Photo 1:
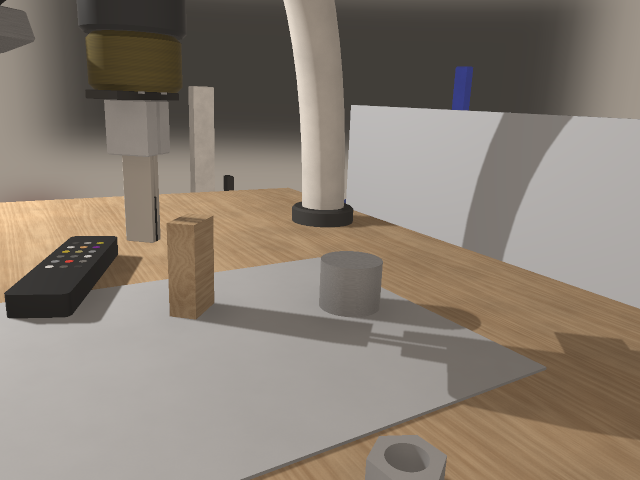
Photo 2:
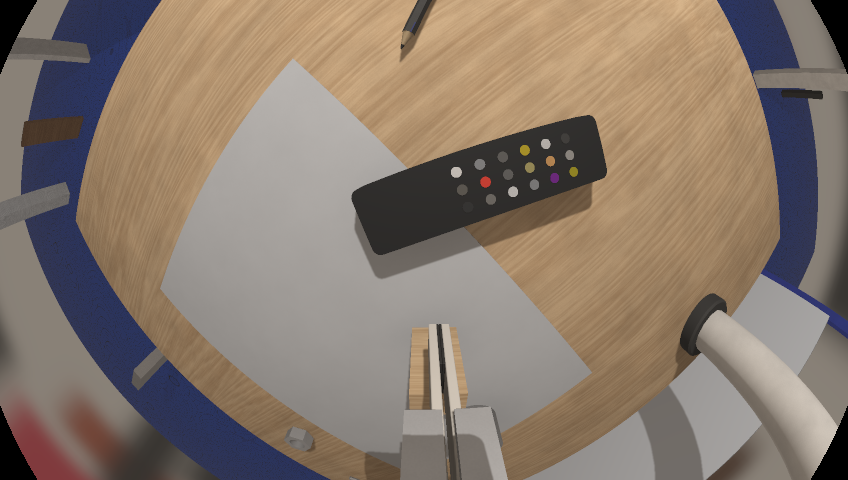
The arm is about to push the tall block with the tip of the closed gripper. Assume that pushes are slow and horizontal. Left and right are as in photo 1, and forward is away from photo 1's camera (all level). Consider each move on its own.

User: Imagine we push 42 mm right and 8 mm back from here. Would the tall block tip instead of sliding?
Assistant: Yes.

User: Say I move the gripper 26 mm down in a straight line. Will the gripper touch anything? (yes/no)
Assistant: no
